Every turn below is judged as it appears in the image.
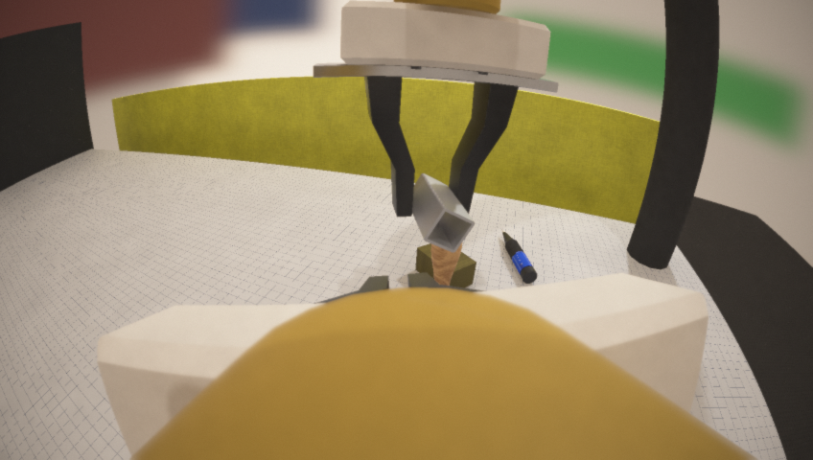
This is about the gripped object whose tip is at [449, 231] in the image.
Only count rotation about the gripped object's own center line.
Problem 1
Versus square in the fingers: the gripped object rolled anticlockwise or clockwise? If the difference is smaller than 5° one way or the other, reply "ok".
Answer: clockwise
